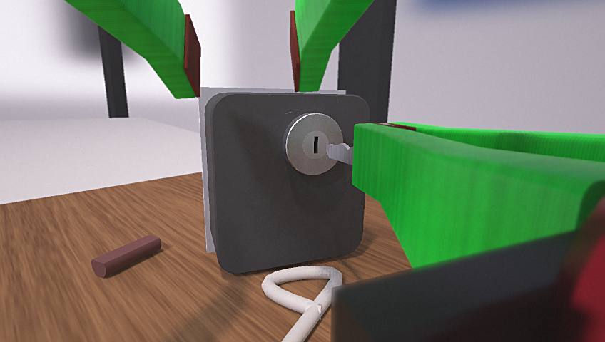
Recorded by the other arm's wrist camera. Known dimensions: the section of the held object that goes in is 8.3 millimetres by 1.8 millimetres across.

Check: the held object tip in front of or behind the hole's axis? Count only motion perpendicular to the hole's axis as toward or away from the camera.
Behind

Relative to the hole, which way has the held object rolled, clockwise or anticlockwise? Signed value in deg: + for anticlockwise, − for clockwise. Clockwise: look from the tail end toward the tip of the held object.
+2

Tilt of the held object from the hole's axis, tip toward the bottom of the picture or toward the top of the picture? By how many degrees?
2° down

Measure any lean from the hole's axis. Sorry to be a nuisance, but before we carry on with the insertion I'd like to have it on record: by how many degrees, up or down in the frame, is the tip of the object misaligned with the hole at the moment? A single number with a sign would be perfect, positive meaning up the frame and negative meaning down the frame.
-2°

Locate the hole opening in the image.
(315, 145)

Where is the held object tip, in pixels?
(327, 148)

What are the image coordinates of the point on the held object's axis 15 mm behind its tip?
(342, 152)

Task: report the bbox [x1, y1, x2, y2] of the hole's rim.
[313, 136, 318, 153]

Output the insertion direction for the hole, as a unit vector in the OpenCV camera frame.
[-0.36, -0.22, 0.91]

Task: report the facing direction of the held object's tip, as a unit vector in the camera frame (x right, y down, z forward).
[-0.36, -0.18, 0.92]

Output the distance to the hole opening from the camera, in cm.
16.0 cm

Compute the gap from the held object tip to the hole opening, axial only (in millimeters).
6

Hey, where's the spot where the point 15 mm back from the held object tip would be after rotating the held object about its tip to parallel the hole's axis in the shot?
(342, 153)

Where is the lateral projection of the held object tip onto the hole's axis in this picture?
(321, 146)

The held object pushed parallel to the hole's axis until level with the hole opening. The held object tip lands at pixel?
(322, 146)

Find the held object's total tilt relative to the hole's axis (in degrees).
2
